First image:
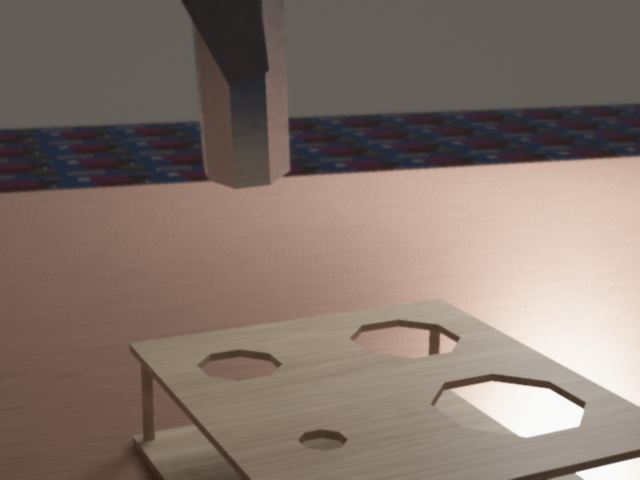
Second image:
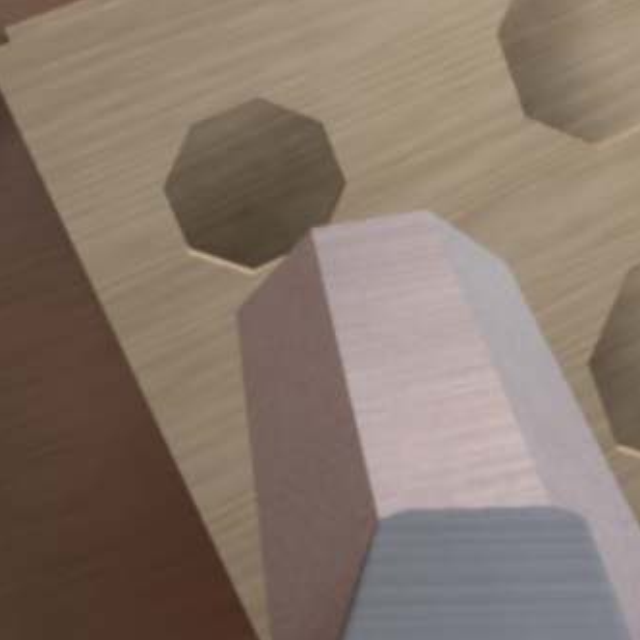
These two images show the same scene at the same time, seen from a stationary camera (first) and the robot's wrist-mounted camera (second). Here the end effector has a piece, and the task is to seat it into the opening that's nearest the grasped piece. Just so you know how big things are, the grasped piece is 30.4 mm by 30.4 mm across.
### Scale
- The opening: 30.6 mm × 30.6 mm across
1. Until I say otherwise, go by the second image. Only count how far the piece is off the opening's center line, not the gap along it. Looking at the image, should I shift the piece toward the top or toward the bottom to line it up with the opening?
Shift it toward the bottom of the image.
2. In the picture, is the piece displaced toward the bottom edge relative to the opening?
No
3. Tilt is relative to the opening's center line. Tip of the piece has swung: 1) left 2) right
2
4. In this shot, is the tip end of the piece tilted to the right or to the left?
It's tilted to the right.
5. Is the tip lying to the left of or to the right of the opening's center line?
Right
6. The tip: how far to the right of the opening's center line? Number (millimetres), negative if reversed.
3.1
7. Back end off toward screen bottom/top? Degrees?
Toward screen bottom, 17°
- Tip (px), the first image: [246, 167]
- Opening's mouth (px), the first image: [239, 364]
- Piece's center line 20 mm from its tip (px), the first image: [243, 118]
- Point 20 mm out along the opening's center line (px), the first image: [239, 315]
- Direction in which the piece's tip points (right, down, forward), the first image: [0.02, 0.85, 0.53]
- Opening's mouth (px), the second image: [256, 187]
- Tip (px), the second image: [378, 331]
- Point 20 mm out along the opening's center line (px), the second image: [273, 216]
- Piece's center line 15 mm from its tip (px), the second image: [405, 425]
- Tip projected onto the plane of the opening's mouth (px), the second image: [273, 176]
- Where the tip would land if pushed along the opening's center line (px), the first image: [247, 362]
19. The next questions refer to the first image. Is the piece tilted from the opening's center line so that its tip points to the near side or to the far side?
Far side
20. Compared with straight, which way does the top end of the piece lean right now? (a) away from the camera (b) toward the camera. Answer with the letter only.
b
